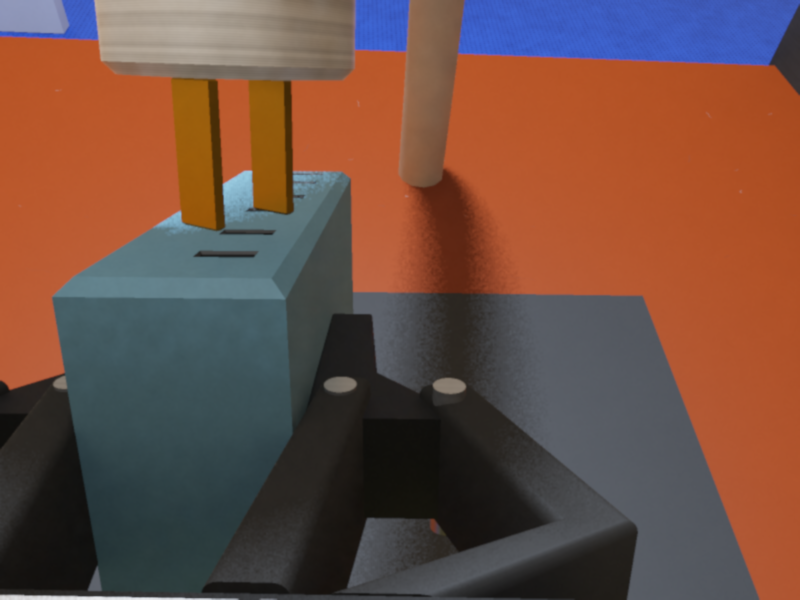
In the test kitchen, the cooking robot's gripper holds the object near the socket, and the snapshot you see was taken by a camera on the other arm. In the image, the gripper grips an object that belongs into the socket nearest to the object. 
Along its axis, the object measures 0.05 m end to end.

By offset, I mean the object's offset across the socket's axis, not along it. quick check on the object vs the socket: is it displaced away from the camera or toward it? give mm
toward the camera, 5.3 mm
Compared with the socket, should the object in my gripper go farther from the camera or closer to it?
It should go farther from the camera.
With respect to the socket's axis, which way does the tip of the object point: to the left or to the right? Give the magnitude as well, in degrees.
1° left
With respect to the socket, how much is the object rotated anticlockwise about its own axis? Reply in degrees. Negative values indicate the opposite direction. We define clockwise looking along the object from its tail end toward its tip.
-32
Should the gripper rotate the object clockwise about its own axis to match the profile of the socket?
no
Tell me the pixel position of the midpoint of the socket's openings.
[237, 242]
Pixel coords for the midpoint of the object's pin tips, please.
[240, 219]
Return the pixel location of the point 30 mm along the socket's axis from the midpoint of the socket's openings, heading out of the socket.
[221, 14]
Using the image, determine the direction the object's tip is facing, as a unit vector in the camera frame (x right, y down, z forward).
[-0.03, 0.95, 0.32]
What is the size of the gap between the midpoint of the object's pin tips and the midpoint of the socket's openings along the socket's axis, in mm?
4.4
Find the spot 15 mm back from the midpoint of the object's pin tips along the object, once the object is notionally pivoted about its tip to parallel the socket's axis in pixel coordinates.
[231, 102]
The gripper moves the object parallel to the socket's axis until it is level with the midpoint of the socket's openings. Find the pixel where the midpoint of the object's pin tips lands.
[242, 251]
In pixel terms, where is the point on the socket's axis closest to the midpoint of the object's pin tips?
[235, 211]
